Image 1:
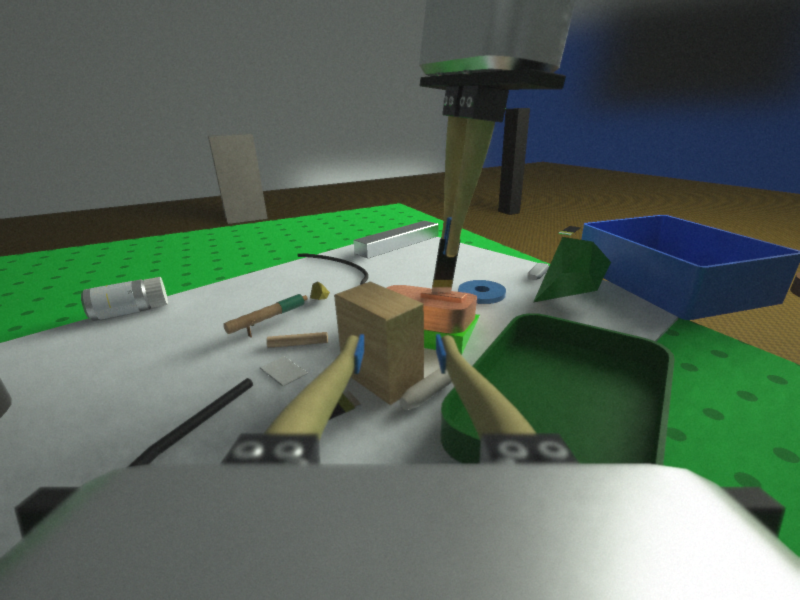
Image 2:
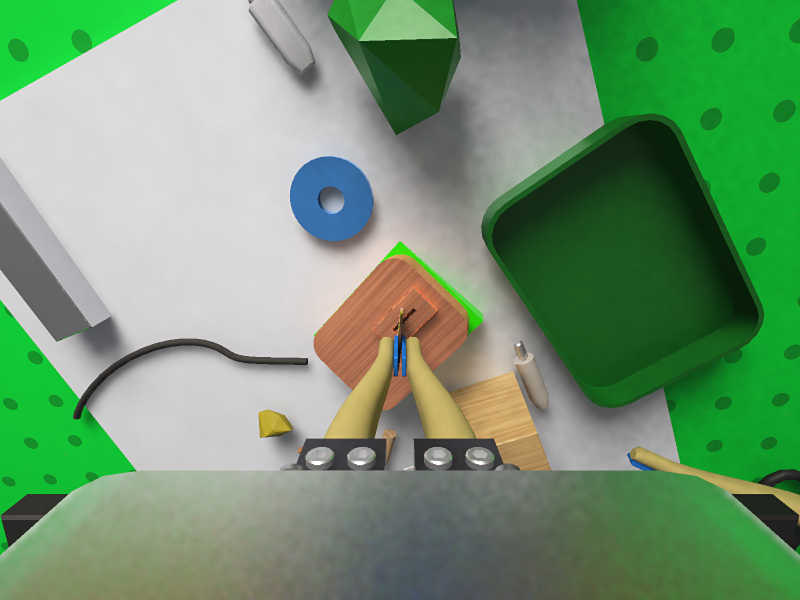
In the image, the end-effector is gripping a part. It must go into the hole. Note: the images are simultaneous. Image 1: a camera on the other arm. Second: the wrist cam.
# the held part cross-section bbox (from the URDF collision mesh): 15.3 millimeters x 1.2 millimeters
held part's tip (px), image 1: (441, 292)
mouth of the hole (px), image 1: (443, 293)
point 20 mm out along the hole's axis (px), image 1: (446, 266)
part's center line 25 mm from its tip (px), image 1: (446, 260)
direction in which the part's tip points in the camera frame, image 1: [-0.11, 0.90, 0.42]
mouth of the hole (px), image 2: (403, 320)
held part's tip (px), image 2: (400, 323)
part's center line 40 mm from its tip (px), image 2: (400, 352)
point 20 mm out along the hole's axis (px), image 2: (395, 332)
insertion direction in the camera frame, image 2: [0.20, -0.22, 0.95]
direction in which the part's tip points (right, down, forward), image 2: [0.00, -0.24, 0.97]
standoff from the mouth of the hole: 0.4 mm
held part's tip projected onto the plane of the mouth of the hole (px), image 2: (400, 322)
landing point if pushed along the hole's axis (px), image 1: (441, 292)
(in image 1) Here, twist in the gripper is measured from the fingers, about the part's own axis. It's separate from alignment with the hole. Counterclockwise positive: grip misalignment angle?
-6°
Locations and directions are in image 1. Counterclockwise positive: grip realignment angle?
+6°
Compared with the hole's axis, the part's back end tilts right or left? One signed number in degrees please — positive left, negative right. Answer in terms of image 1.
-5
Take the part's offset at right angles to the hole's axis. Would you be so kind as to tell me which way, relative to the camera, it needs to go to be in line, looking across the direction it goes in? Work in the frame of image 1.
Toward the camera
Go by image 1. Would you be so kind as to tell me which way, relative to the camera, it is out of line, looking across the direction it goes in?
Away from the camera
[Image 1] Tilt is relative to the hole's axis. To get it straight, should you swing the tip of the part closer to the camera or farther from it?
closer
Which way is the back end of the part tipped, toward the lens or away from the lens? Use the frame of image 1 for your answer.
Toward the lens
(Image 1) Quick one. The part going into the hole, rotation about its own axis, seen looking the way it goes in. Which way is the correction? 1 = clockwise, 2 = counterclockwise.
1
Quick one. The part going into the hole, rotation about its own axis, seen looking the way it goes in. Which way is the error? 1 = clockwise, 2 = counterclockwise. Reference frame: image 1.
2
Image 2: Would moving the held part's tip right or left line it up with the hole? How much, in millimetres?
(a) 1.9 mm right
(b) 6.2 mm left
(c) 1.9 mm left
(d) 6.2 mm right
a
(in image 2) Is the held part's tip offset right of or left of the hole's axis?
left
